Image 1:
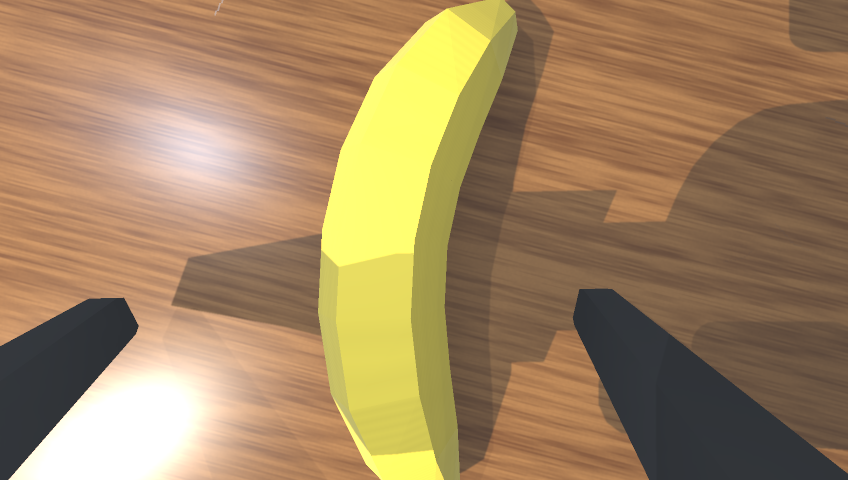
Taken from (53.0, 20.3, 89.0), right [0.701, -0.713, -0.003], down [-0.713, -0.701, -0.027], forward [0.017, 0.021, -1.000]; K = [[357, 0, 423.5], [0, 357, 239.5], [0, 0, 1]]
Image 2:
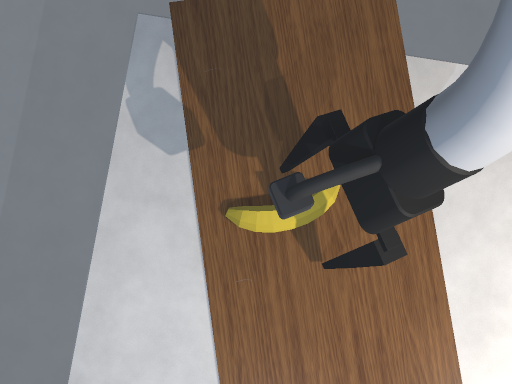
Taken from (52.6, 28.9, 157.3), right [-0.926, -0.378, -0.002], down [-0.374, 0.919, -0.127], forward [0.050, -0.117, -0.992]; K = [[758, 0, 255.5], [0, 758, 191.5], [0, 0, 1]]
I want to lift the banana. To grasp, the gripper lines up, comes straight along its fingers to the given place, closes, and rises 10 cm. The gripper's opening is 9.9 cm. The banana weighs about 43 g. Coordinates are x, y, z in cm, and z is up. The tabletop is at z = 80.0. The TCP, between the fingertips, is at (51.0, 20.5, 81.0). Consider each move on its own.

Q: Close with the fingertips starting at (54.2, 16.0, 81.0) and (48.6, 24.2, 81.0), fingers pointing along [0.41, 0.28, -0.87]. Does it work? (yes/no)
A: yes

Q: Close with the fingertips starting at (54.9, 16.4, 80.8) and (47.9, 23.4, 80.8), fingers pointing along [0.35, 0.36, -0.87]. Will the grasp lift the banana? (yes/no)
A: yes

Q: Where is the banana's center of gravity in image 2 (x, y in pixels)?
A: (286, 211)

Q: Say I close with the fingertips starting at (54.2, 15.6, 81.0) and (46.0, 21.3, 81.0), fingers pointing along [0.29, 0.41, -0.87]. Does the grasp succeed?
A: Yes

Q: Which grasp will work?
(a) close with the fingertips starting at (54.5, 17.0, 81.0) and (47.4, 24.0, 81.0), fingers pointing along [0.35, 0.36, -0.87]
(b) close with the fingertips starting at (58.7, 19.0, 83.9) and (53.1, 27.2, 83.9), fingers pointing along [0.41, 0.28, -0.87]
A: (a)
